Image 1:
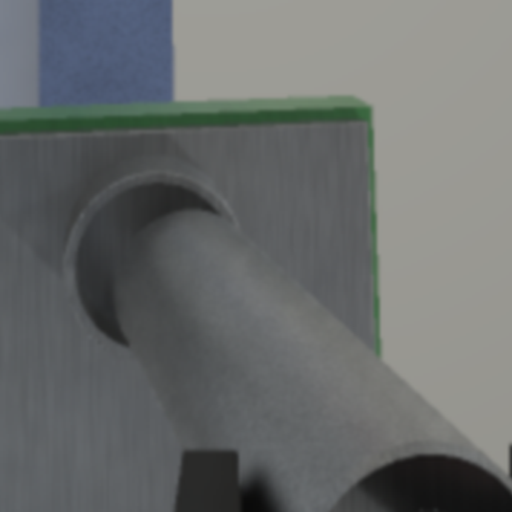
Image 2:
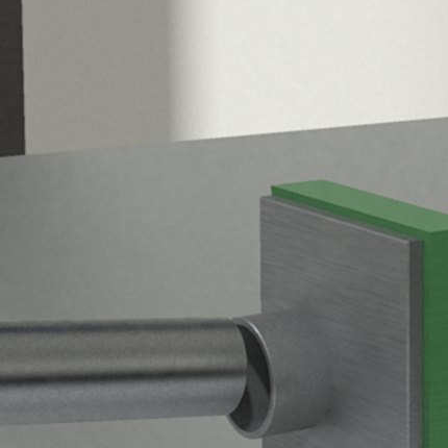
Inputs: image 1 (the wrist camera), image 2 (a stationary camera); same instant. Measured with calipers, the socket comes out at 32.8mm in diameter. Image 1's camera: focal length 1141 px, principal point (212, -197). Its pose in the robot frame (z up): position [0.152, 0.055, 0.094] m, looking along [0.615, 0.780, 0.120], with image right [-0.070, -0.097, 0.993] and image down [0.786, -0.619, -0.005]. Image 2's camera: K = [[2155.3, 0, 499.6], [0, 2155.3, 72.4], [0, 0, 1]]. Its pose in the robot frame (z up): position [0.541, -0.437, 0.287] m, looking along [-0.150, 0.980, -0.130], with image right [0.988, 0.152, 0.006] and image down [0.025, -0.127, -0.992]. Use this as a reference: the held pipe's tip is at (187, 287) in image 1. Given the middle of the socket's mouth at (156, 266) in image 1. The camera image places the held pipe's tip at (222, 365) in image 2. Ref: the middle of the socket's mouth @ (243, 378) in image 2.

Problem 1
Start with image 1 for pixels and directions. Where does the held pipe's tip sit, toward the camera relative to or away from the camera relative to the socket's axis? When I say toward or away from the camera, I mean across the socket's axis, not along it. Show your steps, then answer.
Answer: Image 1: tip at (187, 287), socket at (156, 266)
Image 2: tip at (222, 365), socket at (243, 378)
Let g be the gap along the axis, d the offset away from image 1's camera, and s the offset to the right in image 1
s ≈ 4.8 mm
In image 1 it looks 5.4 mm out along the axis: 0.27 g + 0.96 d - 0.03 s = 5.4
In image 2 it looks 5.6 mm out along the axis: 0.88 g - 0.47 d - 0.02 s = 5.6
Solving: g = 8.3 mm, d = 3.4 mm
=> away
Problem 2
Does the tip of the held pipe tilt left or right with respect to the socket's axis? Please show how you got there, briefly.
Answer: Tip at (187, 287)
50 mm back along its center line: (260, 382)
If it were straight, that would be at (219, 386)
The difference has a component of 40.0 px right
At about 6.59 px/mm, that's 40.0 / 6.59 = 6.1 mm
Its rear end leans asin(6.1 / 50) = 7° that way, so its tip points left
=> left
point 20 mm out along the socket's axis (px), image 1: (163, 296)
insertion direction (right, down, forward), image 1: [-0.12, 0.12, 0.99]
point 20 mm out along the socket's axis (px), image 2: (184, 388)
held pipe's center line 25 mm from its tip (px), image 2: (147, 368)
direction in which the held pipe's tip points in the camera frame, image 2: [0.80, 0.05, 0.60]
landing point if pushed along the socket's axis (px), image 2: (246, 361)
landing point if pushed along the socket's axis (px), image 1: (183, 275)
